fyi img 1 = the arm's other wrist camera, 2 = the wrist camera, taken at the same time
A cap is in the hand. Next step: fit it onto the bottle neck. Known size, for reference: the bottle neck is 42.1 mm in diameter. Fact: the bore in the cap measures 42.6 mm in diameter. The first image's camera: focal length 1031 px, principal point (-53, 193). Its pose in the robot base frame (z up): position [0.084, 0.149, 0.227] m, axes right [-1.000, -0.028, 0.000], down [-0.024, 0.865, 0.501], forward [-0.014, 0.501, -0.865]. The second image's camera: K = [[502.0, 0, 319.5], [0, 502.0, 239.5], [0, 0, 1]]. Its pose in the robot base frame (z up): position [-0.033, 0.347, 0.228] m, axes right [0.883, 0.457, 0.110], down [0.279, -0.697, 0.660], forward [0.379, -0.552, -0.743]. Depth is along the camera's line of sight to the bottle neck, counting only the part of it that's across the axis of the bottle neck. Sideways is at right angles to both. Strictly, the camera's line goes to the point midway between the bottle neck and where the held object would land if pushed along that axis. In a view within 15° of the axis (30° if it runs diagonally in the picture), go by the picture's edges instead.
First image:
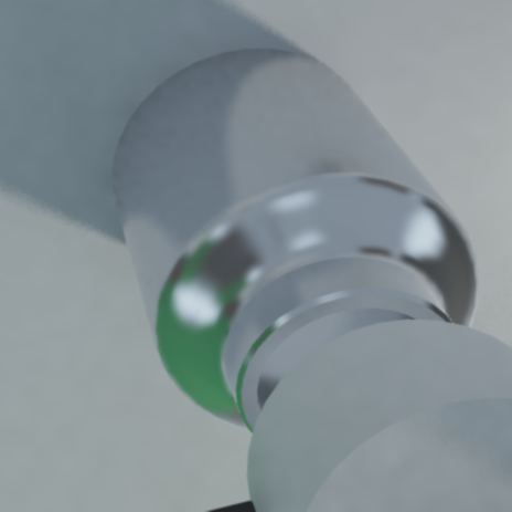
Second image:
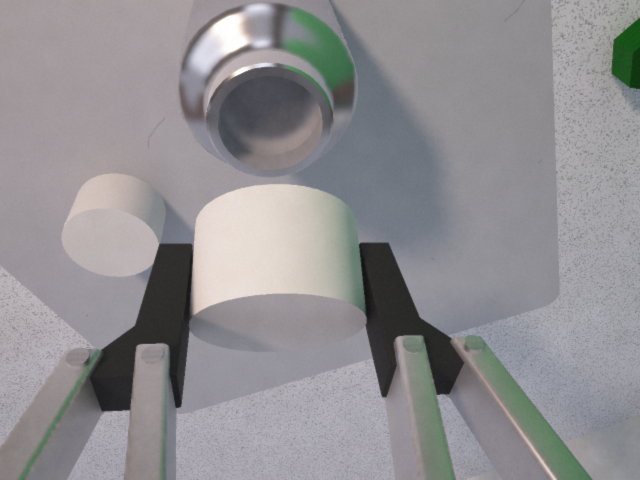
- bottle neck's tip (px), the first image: (350, 382)
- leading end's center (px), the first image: (407, 469)
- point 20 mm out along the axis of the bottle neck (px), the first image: (390, 460)
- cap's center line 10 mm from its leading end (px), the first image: (431, 501)
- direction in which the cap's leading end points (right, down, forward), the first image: [0.11, -0.19, 0.98]
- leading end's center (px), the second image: (277, 228)
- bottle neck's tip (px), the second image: (270, 126)
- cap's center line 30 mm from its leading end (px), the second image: (279, 325)
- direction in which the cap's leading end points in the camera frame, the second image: [-0.06, -0.88, 0.47]
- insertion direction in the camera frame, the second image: [-0.11, -0.66, 0.74]
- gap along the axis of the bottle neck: 35.5 mm
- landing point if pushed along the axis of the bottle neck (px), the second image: (272, 163)
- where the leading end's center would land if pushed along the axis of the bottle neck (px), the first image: (331, 325)
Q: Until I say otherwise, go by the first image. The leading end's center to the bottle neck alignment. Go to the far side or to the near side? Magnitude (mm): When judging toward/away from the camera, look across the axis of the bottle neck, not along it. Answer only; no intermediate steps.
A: far side, 14.6 mm
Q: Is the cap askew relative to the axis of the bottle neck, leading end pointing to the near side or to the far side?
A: far side
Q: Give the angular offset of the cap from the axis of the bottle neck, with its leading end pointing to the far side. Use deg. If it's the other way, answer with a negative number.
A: 20
